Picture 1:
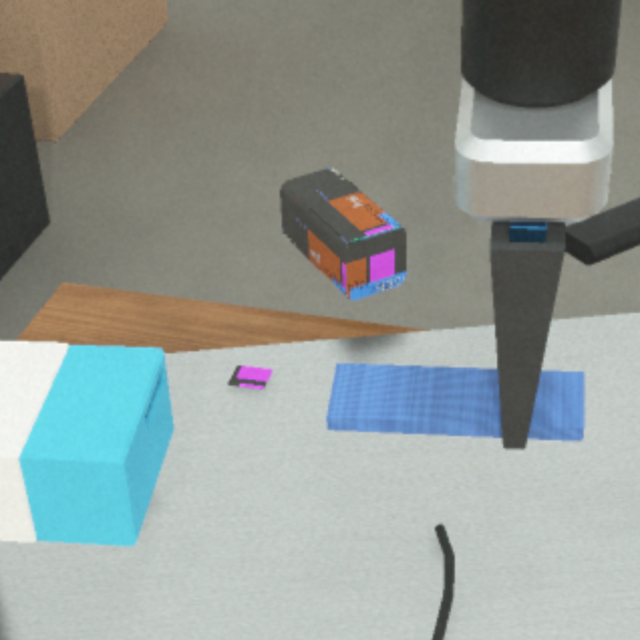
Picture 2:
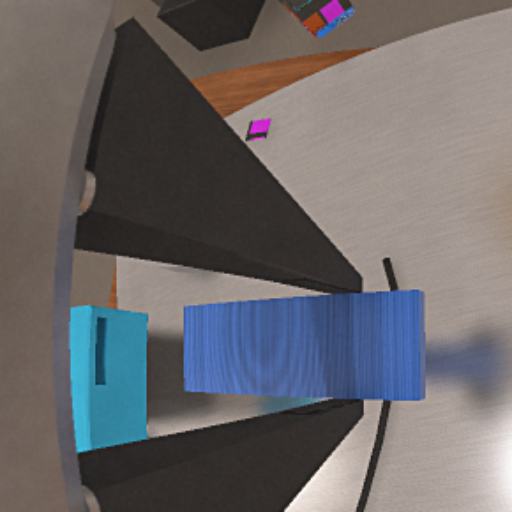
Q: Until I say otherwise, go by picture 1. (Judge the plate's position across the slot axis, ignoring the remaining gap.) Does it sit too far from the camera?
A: No.
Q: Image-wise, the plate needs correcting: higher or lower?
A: Lower
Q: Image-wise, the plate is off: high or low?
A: High
